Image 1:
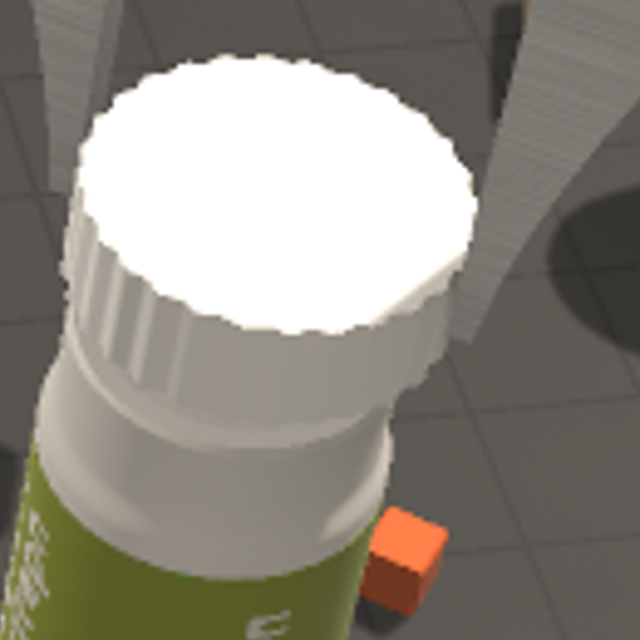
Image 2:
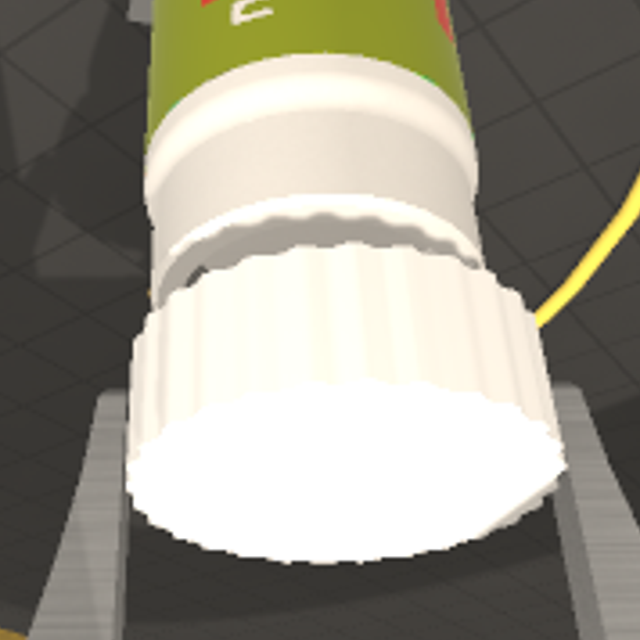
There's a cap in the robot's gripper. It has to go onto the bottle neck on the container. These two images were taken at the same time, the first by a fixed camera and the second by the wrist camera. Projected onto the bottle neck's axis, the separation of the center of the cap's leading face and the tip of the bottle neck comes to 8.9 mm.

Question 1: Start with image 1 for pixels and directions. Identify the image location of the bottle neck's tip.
[235, 330]
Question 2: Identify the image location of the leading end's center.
[257, 283]
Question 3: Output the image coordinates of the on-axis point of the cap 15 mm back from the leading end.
[276, 198]
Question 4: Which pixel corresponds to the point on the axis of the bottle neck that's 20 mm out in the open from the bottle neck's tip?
[259, 218]
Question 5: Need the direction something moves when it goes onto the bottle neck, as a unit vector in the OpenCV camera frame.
[-0.02, 0.70, 0.72]
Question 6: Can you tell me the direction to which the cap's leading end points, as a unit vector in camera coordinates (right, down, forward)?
[-0.02, 0.70, 0.72]
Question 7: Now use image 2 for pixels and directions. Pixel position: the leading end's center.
[332, 363]
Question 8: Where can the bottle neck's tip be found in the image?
[317, 306]
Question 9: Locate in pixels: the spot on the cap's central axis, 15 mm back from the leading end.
[341, 476]
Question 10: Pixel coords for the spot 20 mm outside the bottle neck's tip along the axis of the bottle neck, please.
[326, 447]
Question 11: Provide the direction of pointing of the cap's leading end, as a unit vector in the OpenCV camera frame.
[0.00, -0.82, 0.58]
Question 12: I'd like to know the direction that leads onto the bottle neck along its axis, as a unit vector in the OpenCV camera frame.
[0.00, -0.82, 0.58]
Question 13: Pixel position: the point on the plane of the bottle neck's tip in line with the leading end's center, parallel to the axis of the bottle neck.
[328, 304]
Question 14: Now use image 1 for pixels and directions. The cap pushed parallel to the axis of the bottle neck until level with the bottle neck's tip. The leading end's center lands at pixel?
[246, 332]
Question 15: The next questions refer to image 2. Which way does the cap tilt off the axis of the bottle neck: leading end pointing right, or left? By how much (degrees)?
0°
